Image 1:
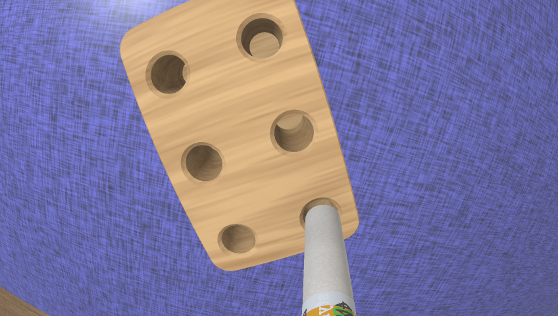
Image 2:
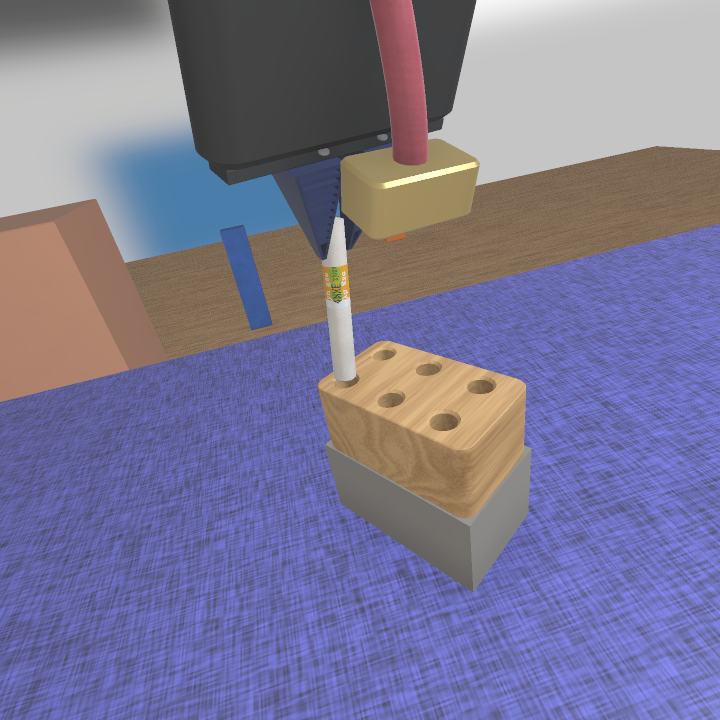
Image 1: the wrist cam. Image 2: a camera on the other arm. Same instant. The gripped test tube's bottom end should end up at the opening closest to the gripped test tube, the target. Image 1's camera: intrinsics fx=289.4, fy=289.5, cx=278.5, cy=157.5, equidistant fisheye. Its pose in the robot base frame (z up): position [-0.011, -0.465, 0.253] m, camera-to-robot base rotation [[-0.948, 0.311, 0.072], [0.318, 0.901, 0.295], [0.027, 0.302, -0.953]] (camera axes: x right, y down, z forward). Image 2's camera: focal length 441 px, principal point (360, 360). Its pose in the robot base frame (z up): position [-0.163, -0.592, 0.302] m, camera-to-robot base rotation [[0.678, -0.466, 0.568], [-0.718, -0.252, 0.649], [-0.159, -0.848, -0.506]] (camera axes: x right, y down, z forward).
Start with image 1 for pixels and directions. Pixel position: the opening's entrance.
(321, 217)
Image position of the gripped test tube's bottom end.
(322, 218)
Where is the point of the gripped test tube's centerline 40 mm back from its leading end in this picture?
(327, 285)
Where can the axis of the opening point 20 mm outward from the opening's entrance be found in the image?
(329, 243)
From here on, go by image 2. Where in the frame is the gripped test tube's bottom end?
(345, 377)
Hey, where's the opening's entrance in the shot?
(345, 380)
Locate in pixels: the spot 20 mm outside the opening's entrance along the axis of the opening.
(339, 354)
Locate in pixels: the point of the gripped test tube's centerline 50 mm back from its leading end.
(338, 303)
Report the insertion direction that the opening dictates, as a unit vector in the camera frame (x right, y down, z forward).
[0.16, 0.85, 0.51]
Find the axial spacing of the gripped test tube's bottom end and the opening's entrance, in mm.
3.0 mm
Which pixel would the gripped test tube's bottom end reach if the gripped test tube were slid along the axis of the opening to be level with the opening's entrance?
(346, 380)
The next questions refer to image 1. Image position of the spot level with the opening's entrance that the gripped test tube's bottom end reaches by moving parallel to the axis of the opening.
(321, 215)
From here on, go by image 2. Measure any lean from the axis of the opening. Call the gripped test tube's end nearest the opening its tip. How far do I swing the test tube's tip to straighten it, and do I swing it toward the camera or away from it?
4°, away from the camera
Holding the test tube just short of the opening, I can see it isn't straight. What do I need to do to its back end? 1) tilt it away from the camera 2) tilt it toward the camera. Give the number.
2
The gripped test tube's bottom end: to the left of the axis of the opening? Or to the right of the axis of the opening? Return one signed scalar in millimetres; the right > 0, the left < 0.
0.3
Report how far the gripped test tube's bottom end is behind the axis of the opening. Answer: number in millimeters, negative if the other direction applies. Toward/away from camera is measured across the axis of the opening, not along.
-0.9
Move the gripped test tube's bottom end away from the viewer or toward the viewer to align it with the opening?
Away
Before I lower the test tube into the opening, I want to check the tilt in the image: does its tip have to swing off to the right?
Yes
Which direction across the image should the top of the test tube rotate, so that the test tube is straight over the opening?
Left
